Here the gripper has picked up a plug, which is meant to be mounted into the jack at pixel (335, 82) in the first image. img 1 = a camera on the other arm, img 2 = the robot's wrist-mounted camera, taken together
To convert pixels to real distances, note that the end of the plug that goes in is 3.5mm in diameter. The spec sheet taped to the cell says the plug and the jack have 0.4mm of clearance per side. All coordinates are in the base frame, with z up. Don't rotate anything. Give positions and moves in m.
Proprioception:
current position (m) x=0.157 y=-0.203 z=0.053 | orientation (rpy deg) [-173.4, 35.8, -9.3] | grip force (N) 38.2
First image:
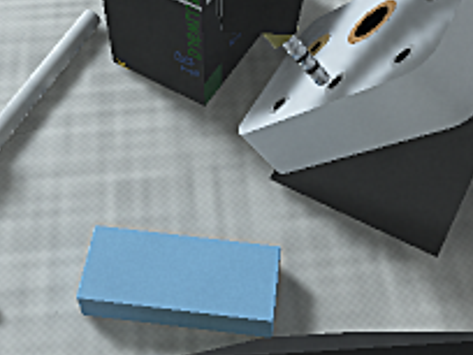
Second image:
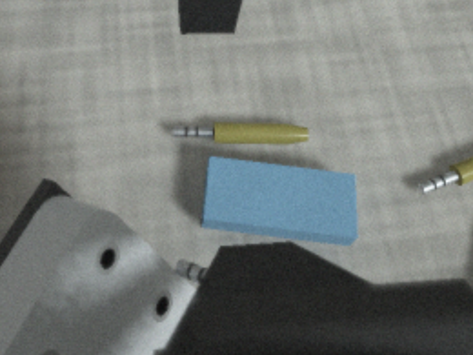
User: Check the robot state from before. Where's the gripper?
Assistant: x=0.157 y=-0.203 z=0.053
